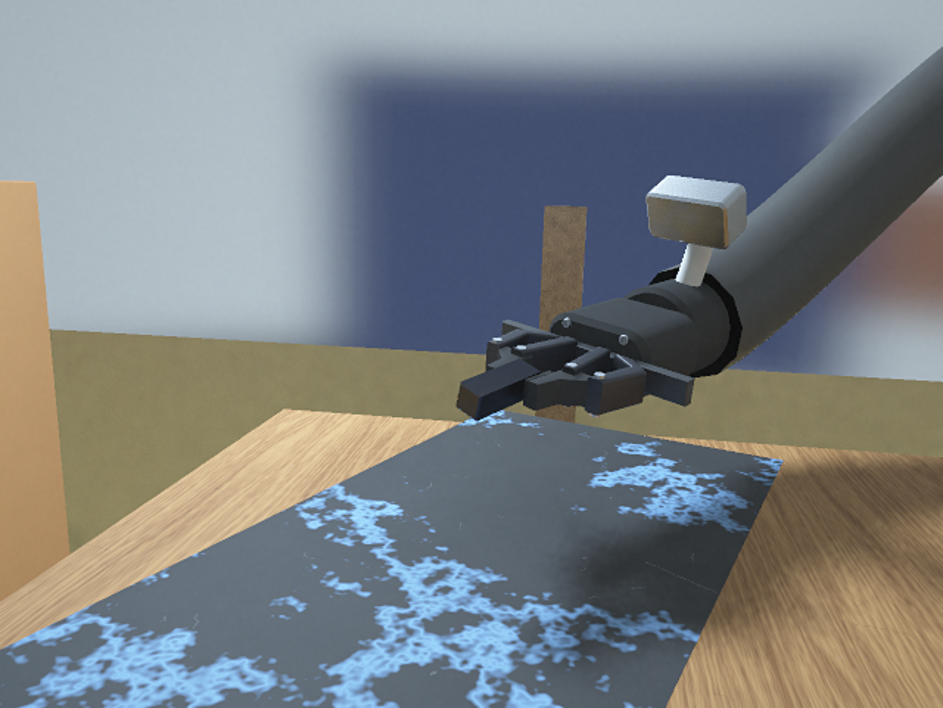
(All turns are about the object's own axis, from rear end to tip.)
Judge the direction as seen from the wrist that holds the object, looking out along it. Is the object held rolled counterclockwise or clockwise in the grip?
counterclockwise
